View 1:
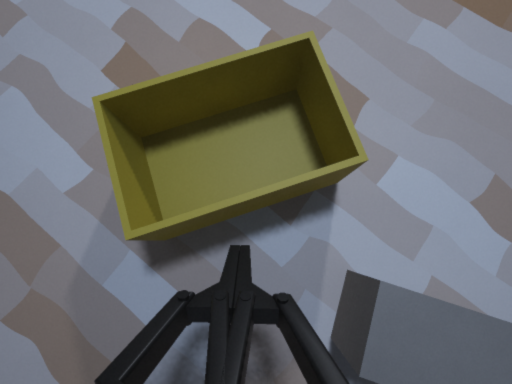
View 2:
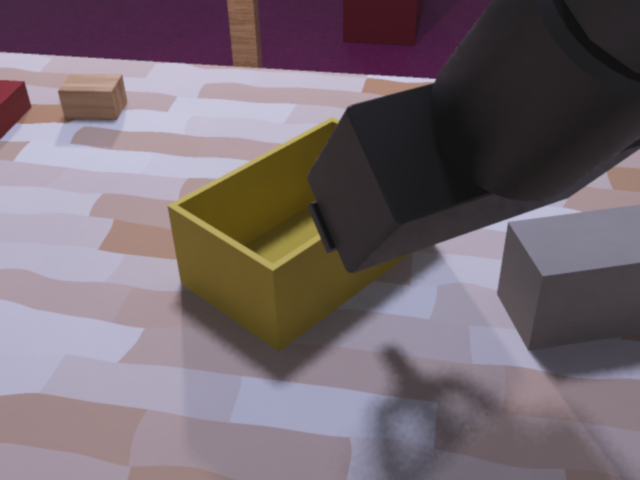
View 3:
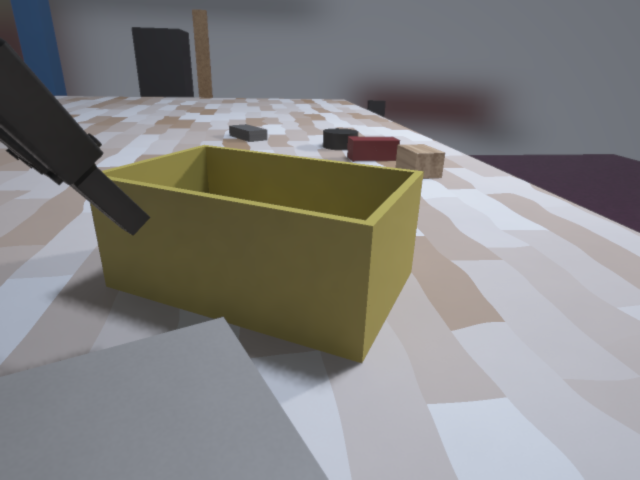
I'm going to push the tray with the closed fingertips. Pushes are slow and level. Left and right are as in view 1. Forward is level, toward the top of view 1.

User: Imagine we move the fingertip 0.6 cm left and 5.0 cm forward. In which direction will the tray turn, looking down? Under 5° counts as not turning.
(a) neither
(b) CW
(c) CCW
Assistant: a
